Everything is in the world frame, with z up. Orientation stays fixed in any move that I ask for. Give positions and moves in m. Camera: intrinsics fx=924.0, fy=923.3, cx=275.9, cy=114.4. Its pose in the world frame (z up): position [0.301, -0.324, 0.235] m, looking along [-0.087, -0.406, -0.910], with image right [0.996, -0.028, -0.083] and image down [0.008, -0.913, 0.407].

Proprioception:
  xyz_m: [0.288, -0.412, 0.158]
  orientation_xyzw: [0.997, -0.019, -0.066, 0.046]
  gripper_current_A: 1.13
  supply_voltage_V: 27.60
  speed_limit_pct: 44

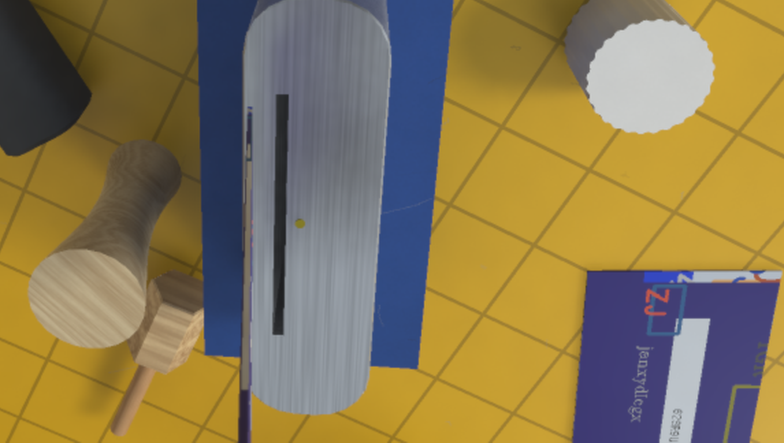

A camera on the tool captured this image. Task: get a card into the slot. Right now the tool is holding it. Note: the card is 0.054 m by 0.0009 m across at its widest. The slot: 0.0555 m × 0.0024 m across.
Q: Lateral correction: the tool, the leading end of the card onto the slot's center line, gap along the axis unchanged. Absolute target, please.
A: [0.292, -0.417, 0.158]
